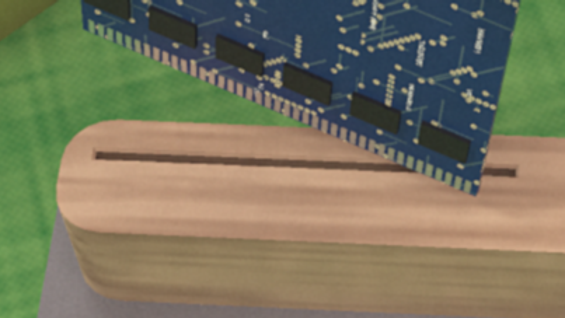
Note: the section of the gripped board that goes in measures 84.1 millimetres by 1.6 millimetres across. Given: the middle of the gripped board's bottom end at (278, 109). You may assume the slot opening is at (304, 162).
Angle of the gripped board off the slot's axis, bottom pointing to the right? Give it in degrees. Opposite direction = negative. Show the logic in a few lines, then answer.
Bottom at (278, 109)
30 mm back along its center line: (284, 7)
If it were straight, that would be at (263, 9)
The difference has a component of 21.7 px to the right
At about 5.58 px/mm, that's 21.7 / 5.58 = 3.9 mm
Its tail end leans asin(3.9 / 30) = 7° that way, so its bottom points to the left
Final answer: -7

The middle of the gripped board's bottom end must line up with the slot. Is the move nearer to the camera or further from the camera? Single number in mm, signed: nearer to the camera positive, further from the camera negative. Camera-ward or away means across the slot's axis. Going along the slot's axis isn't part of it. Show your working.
Bottom at (278, 109), slot at (304, 162)
Gap along the axis ≈ 15.5 mm
Pushed straight in, it lands at (285, 155)
Its miss has a component of 9.1 px further from the camera
Scale that way ≈ 4.13 px/mm
Offset = 9.1 / 4.13 = 2.2 mm
Final answer: 2.2

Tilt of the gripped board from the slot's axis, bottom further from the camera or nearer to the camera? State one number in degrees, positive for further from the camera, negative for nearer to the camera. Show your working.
If it were straight, the gripped board would be seen about 37° from end-on
It's seen about 37° from end-on
Its tail end leans 37 - 37 = 0°
Final answer: 0

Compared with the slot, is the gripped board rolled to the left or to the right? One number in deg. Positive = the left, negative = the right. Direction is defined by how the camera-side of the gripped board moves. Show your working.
Across its bottom, its midline runs from (93, 30) to (468, 190)
Matched to the slot, that would run from (70, 85) to (484, 133)
So it's rolled about 20° to the left
Final answer: 20
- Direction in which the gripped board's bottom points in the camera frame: [-0.10, 0.48, 0.87]
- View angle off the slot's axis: 35 degrees
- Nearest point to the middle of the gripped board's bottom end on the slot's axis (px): (297, 116)
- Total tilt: 7 degrees
